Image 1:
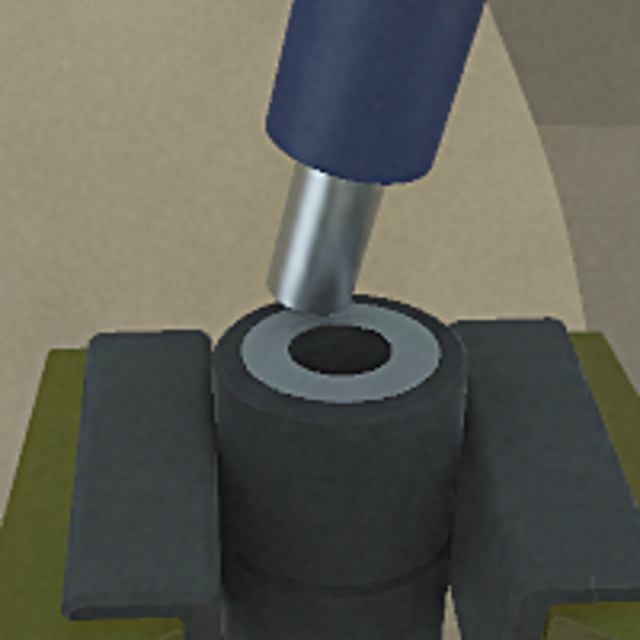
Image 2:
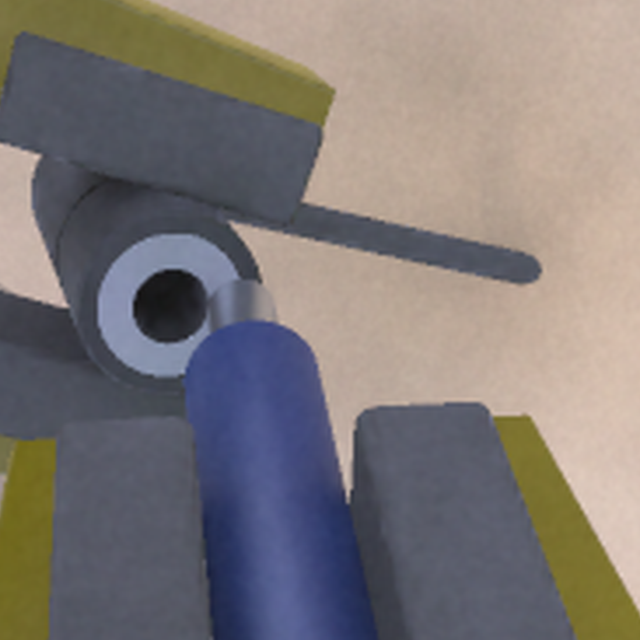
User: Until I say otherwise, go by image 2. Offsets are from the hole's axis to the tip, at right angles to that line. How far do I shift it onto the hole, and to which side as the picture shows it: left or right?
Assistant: 5.5 mm to the left
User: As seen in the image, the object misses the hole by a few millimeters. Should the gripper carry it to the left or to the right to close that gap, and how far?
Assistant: To the left, 5.5 mm
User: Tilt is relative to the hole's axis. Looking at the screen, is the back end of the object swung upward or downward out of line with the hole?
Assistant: downward
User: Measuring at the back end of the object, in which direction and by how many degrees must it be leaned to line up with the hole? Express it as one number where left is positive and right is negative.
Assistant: -9°
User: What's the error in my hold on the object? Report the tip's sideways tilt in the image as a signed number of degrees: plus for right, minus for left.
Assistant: 9°
